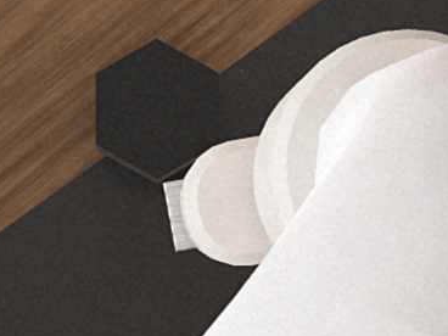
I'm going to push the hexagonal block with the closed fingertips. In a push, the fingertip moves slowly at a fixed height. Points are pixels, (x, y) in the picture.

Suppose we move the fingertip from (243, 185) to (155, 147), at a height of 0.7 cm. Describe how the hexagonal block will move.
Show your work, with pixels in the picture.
In the picture, it goes mostly left.
The center of mass is at (156, 113).
The push's line passes below the center of mass.
Pushing left, below the center of mass, turns it clockwise.
Answer: It slides, and turns clockwise by about 25° (seen from above).
